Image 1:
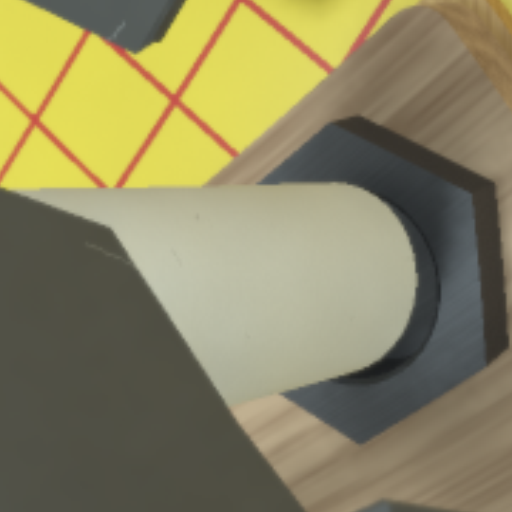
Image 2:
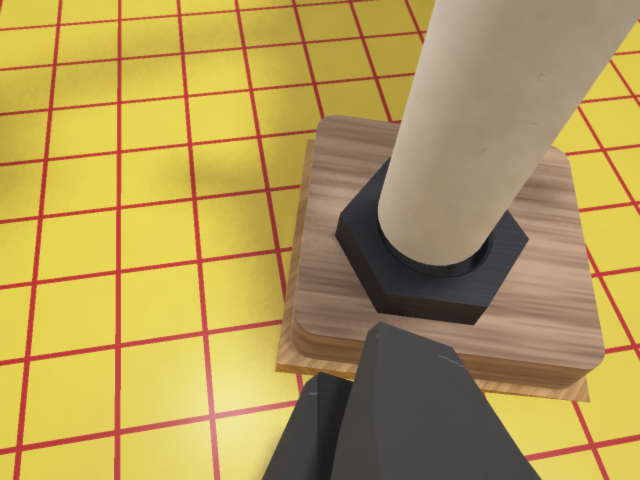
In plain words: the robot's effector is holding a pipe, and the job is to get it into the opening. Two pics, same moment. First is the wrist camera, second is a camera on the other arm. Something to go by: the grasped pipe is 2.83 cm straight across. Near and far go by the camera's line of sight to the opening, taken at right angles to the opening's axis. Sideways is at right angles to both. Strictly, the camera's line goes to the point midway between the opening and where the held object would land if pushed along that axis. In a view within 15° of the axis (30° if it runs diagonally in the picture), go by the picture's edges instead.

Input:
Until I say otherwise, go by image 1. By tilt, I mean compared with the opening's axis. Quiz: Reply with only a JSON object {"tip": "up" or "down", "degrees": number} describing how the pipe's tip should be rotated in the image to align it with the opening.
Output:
{"tip": "up", "degrees": 7.9}

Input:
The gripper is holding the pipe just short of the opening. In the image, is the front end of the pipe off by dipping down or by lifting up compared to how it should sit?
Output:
down

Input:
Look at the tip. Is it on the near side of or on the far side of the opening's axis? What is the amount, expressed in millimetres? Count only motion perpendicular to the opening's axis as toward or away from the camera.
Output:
2 mm to the near side

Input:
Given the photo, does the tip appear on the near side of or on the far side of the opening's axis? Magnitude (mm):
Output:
2 mm to the near side
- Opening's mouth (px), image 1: [348, 287]
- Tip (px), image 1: [331, 278]
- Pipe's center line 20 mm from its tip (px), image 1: [260, 289]
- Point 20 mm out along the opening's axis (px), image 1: [286, 317]
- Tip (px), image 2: [433, 214]
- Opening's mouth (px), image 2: [435, 226]
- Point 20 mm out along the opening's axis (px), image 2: [458, 178]
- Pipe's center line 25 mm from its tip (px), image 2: [459, 158]
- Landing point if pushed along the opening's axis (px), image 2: [425, 230]
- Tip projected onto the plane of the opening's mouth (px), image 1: [353, 268]

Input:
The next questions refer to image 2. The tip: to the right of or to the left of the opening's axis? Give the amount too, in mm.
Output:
2 mm left

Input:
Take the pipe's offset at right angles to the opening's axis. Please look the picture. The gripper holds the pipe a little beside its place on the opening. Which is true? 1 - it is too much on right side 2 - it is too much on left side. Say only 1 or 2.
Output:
2
